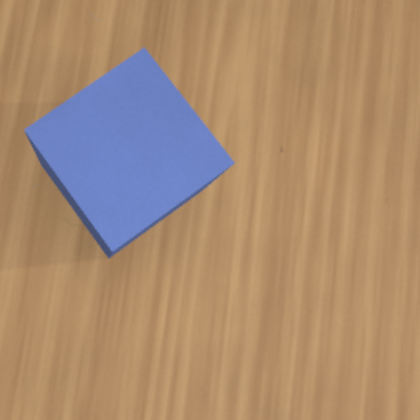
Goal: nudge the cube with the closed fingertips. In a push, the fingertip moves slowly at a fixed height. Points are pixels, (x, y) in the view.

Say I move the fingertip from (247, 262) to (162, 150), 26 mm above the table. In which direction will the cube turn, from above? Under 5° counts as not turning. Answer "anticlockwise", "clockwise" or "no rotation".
anticlockwise
